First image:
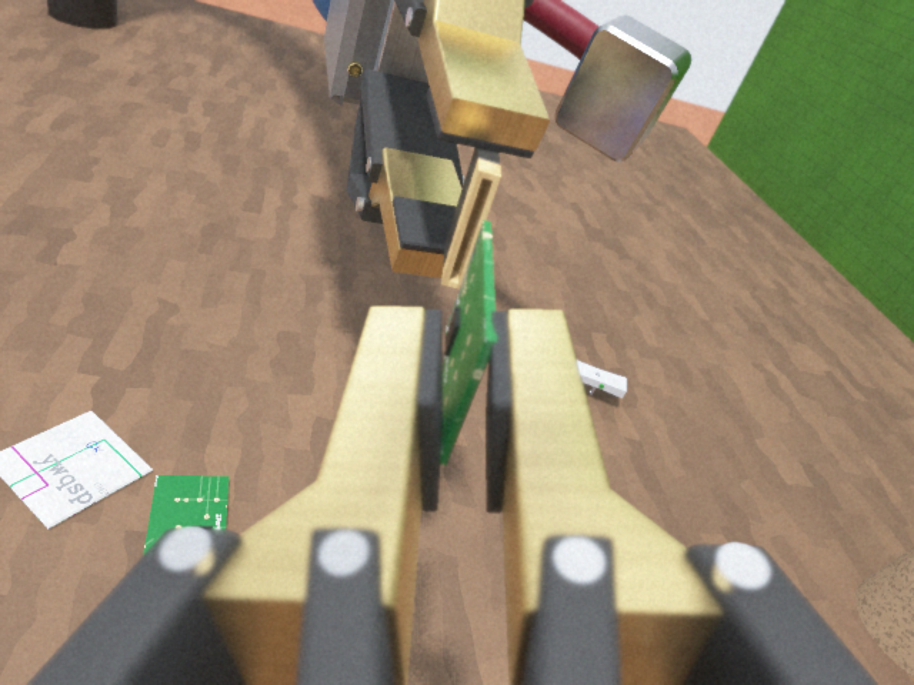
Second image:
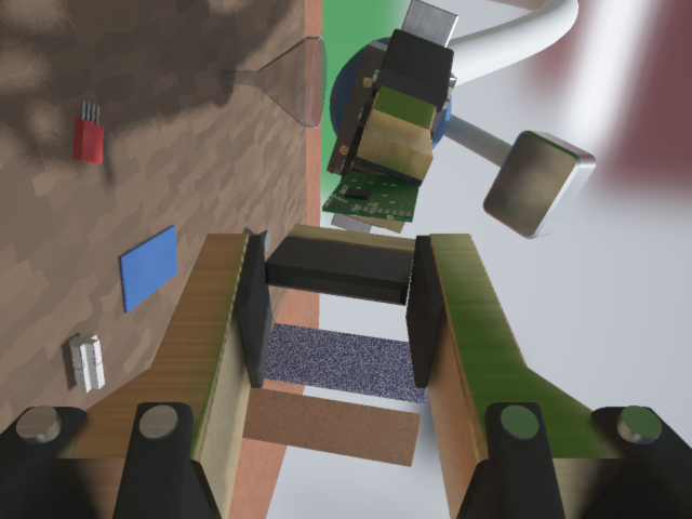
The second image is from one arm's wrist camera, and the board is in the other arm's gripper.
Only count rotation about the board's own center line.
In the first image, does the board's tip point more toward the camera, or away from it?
away

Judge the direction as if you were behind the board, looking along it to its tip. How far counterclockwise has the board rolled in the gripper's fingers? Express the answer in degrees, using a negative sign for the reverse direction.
-16

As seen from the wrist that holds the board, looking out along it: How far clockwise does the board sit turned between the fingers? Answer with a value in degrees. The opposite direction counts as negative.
+16

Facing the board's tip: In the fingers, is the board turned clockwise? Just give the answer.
no

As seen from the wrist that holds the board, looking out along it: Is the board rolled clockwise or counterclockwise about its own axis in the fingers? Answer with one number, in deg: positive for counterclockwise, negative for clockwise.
-16
